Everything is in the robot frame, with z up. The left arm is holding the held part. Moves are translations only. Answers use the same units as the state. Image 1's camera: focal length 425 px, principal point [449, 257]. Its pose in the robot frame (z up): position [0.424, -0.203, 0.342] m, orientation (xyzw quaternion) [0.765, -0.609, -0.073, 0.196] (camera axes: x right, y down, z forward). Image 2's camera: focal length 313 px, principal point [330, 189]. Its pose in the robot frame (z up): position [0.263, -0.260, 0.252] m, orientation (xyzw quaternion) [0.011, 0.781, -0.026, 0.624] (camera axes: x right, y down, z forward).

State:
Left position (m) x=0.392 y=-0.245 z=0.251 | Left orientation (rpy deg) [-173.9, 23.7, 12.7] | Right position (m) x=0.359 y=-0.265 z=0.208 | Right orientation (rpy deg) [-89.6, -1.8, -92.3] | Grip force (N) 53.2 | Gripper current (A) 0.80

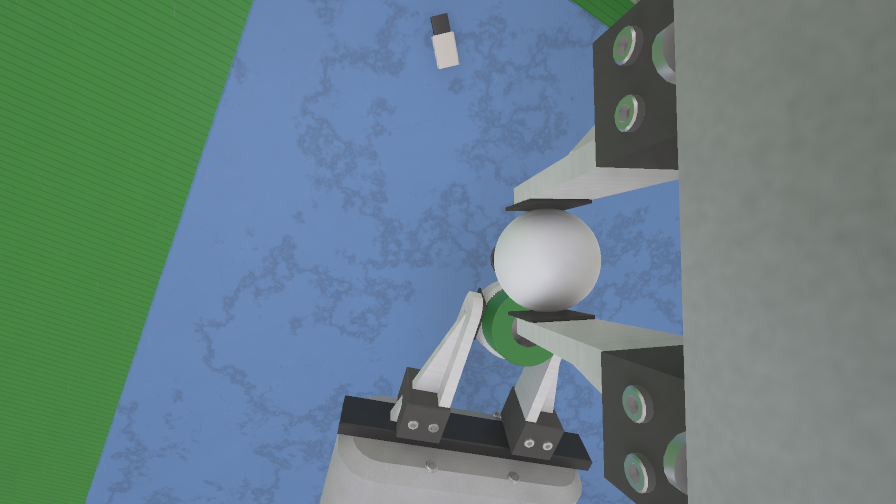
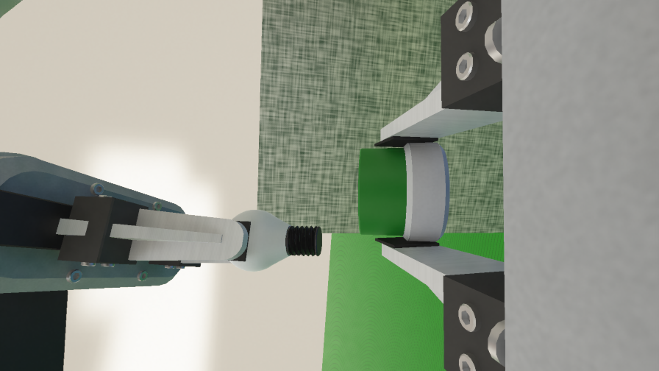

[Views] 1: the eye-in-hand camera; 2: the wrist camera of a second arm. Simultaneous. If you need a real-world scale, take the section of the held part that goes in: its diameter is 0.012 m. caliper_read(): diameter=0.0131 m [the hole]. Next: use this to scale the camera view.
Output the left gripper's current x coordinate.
0.392 m
